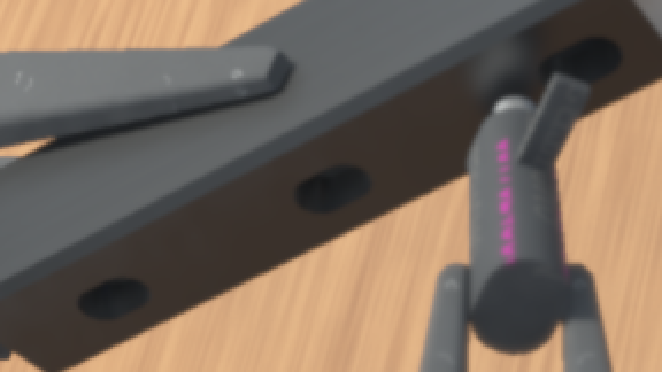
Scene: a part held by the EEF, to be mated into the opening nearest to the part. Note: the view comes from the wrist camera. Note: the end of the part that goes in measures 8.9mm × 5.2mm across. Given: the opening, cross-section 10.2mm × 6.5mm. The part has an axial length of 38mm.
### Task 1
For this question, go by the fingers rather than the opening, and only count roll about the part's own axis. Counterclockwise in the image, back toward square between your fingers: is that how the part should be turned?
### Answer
Yes
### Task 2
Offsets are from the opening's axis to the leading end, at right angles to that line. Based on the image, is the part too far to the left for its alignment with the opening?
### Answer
Yes
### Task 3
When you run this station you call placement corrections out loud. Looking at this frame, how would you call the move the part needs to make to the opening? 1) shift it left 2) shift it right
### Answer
2
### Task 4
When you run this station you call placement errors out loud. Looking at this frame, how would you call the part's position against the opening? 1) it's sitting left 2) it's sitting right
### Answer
1
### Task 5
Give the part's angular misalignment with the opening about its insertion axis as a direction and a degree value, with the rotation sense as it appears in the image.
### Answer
anticlockwise 34 deg
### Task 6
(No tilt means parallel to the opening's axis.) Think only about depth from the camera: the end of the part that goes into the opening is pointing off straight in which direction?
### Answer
Away from the camera
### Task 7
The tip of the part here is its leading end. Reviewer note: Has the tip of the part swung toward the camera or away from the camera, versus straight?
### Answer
The tip has swung 17° away from the camera.
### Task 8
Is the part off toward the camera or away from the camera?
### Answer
away from the camera
